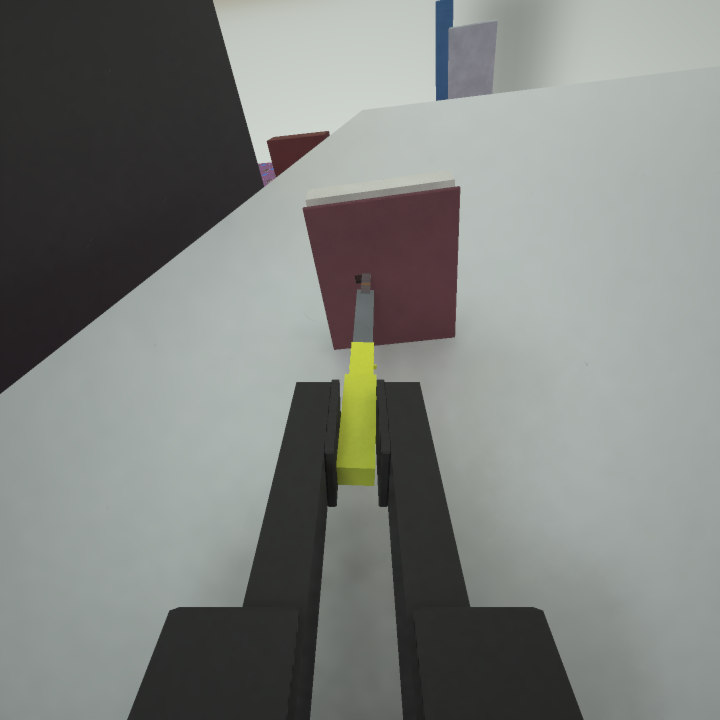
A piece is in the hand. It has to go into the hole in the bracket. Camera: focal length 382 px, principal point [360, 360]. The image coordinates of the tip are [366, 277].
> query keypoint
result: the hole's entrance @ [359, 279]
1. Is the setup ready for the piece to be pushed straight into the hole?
No. Tilt the piece's tail end 2° right and 5° towards the camera, pivoting on its tip. Twist it 7° counterclockwise, as seen from its tail end. Move the piece 3.1 mm left and 2.0 mm away from the camera. Then slide it straight in.
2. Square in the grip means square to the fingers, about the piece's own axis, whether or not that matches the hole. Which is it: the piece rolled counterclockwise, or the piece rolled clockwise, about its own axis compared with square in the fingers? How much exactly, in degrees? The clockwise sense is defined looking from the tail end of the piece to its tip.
Hard to tell from this view: probably between 8° clockwise and 23° counterclockwise. A closer look or another angle would help.
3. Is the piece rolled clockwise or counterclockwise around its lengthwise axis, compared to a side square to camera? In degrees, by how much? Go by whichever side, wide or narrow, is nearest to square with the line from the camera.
Can't tell exactly from this view: probably between 21° clockwise and 9° counterclockwise. I'd look again from closer, or from another side.
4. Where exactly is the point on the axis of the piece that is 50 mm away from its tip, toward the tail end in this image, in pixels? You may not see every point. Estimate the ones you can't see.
[362, 352]
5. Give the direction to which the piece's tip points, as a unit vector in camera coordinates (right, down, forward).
[0.04, -0.70, 0.71]
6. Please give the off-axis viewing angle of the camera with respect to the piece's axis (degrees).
32°
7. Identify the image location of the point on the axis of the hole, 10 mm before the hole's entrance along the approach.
[359, 289]
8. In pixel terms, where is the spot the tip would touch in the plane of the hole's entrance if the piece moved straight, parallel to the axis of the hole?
[366, 275]
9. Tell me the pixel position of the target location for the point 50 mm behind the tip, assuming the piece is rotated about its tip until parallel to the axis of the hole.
[368, 344]
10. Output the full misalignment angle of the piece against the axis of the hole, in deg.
5°
